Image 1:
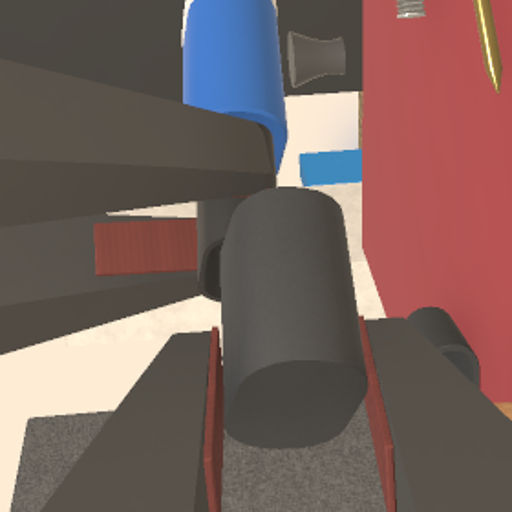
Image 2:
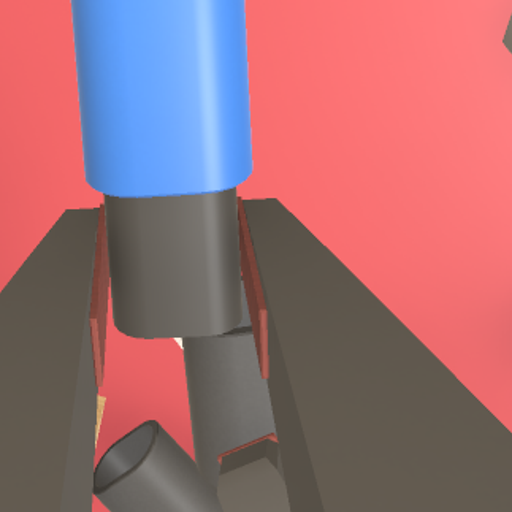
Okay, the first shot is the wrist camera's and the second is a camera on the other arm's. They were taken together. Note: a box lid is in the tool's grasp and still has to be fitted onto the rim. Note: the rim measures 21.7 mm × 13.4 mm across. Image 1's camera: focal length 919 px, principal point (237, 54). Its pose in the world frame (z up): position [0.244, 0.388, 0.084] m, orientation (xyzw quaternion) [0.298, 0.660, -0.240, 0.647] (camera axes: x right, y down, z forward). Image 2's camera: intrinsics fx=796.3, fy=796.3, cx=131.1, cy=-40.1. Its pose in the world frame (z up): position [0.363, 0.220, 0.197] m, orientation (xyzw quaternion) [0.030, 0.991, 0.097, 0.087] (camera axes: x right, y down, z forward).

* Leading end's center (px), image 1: (280, 236)
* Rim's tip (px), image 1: (239, 271)
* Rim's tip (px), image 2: (177, 313)
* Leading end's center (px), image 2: (253, 301)
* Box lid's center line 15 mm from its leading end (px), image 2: (260, 380)
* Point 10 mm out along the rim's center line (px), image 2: (181, 367)
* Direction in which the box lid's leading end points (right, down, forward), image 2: [-0.11, -0.98, -0.13]
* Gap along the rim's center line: 1.5 mm
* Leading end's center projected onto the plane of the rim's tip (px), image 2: (252, 293)
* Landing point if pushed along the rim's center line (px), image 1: (279, 228)
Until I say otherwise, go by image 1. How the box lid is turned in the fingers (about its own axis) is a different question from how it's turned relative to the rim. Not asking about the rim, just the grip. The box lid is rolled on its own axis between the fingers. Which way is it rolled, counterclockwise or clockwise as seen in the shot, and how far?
Clockwise, 16°
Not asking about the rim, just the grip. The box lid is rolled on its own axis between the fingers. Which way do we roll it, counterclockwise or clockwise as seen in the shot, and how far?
Counterclockwise, 16°
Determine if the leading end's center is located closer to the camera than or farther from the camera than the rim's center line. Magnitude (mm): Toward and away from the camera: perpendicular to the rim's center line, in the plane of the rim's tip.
12.0 mm closer
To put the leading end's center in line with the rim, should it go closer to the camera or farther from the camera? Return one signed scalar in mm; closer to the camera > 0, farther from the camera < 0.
-12.0
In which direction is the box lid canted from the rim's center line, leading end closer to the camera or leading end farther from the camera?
Farther
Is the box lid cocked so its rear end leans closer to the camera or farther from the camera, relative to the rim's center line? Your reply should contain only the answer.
Closer
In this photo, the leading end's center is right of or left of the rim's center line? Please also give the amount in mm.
7.1 mm right
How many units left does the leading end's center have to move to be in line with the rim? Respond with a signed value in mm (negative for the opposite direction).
7.1
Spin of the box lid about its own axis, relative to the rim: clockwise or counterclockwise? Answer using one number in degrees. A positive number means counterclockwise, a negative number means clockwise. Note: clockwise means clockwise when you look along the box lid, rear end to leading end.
-4
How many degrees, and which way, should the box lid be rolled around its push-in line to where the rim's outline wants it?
4° counterclockwise.
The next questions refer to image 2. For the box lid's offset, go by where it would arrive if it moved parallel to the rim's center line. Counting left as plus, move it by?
12.9 mm
